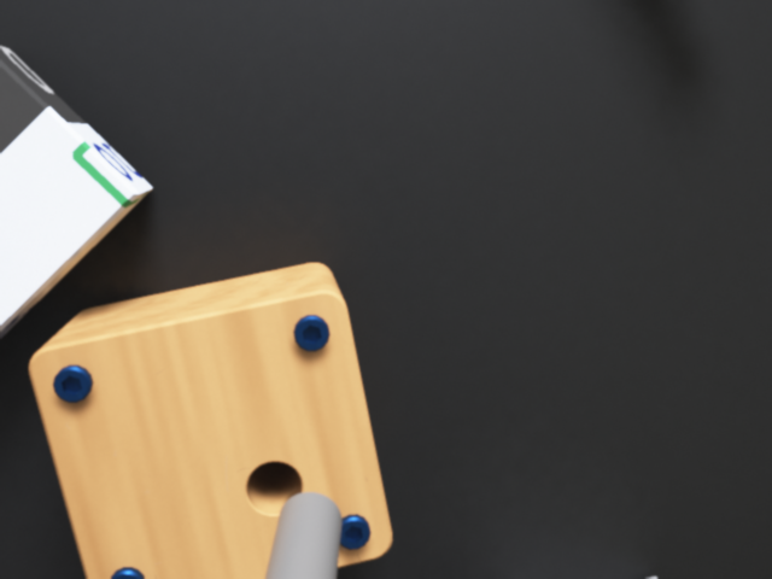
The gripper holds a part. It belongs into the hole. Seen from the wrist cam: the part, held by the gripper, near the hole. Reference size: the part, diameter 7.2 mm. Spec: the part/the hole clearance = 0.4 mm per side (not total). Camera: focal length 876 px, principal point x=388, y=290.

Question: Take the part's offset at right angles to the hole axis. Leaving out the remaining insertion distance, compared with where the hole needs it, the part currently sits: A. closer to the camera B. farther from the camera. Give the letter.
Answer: A
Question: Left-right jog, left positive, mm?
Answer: 4.3 mm
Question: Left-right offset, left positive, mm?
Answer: -4.3 mm
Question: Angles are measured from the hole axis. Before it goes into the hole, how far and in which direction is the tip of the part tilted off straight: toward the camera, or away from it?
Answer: 5.8° toward the camera
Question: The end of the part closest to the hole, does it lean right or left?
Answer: It leans right.
